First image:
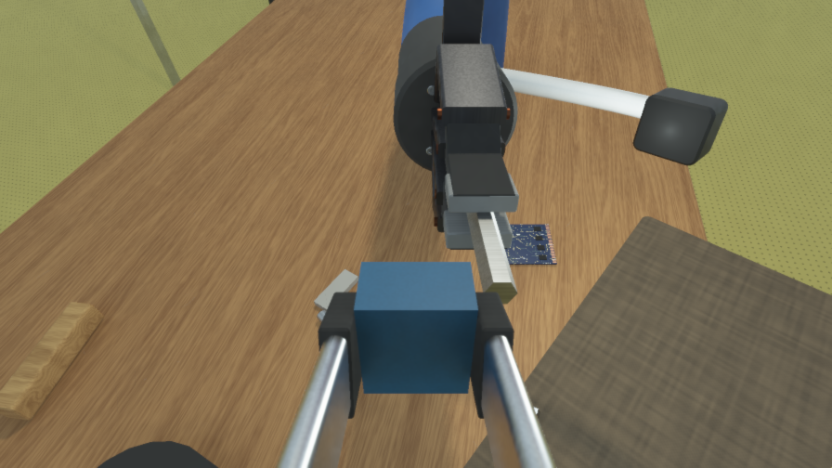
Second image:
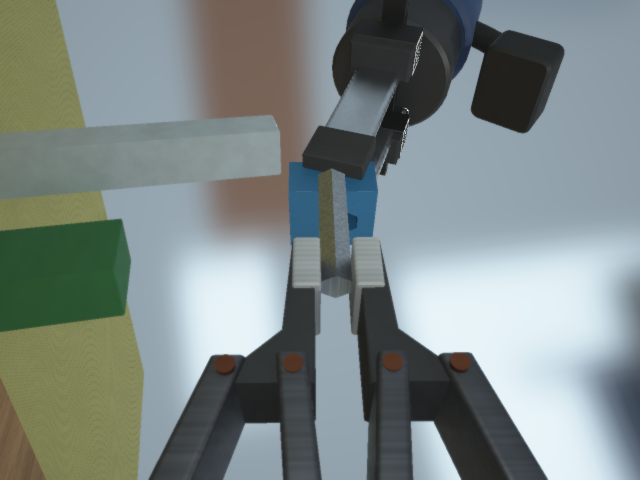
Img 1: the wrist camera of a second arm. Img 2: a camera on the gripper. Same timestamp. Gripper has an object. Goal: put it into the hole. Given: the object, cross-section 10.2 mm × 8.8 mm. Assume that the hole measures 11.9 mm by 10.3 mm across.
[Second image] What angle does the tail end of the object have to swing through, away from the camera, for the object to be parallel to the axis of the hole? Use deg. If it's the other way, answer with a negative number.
-1.2

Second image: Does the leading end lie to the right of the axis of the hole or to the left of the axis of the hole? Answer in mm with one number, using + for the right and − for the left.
-3

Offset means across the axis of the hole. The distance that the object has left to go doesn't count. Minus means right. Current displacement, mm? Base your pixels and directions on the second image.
3 mm

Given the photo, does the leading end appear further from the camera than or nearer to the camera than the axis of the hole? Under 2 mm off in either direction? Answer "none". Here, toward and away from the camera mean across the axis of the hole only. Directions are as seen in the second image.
Nearer

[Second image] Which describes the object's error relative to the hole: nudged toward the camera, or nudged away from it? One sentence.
It's nudged toward the camera.

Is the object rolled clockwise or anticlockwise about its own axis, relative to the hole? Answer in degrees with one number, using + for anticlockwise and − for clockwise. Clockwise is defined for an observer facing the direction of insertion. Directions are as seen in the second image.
+0.4

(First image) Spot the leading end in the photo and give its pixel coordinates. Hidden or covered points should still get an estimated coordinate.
x=500, y=293

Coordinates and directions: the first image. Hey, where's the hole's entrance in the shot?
x=409, y=294

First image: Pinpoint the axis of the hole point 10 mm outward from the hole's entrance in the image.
x=410, y=270

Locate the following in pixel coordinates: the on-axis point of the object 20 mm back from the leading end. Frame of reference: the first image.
x=489, y=251

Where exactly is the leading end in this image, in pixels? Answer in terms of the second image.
x=331, y=180

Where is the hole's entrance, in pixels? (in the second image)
x=343, y=222

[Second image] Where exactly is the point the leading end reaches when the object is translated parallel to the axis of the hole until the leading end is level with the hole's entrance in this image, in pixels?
x=330, y=168

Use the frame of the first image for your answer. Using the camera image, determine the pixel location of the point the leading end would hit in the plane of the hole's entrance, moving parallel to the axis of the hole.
x=504, y=309

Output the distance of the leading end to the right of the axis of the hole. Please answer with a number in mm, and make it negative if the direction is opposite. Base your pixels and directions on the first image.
+26
